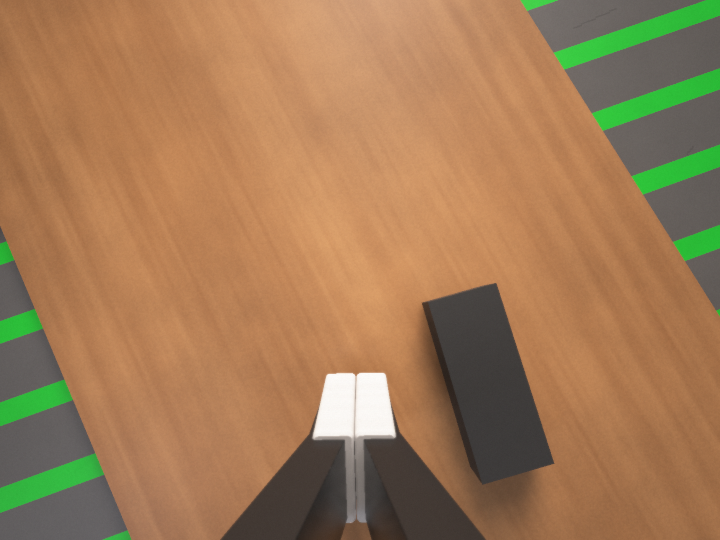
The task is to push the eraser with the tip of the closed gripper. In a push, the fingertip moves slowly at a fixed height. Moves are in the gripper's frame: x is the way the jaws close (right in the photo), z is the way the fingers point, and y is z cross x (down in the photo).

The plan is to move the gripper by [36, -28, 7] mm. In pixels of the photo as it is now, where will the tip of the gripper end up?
[465, 312]

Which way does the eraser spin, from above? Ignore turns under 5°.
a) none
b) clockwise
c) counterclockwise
b

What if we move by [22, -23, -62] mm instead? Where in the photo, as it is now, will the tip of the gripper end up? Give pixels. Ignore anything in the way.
[506, 482]

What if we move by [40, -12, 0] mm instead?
[482, 368]
